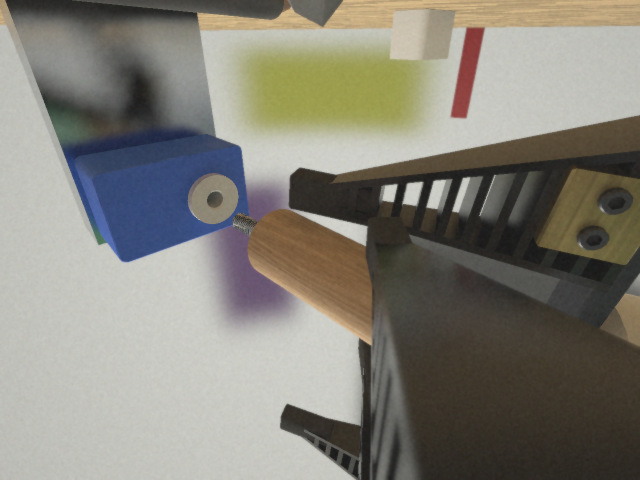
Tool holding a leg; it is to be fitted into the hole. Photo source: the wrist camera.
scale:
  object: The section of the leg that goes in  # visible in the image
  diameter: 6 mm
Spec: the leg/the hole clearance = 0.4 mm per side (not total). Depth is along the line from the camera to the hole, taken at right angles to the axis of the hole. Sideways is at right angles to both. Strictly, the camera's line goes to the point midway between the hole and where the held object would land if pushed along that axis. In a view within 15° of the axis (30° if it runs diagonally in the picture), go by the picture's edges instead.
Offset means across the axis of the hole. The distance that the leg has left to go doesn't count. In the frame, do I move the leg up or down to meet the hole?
up
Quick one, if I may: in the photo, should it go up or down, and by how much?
Up, 1.9 mm
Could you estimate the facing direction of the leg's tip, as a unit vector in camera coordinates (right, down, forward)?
[-0.68, -0.33, 0.66]
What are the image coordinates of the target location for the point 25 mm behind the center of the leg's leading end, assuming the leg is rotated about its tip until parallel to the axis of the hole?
x=281, y=247
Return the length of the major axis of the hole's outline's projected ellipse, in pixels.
17
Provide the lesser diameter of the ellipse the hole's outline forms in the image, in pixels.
15
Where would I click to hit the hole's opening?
x=215, y=200
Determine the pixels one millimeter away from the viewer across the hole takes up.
2.2
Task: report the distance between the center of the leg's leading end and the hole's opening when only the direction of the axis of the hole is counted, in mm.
21.4
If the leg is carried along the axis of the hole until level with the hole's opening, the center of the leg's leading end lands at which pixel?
x=210, y=202
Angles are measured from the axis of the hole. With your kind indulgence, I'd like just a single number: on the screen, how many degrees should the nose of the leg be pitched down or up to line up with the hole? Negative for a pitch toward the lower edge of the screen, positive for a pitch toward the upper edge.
+2°
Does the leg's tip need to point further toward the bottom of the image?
No
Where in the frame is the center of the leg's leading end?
x=239, y=220
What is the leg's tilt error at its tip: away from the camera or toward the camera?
The tip is off by 2° away from the camera.
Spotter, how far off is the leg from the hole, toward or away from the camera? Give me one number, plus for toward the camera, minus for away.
+1.3 mm
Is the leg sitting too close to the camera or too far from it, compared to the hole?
Too close
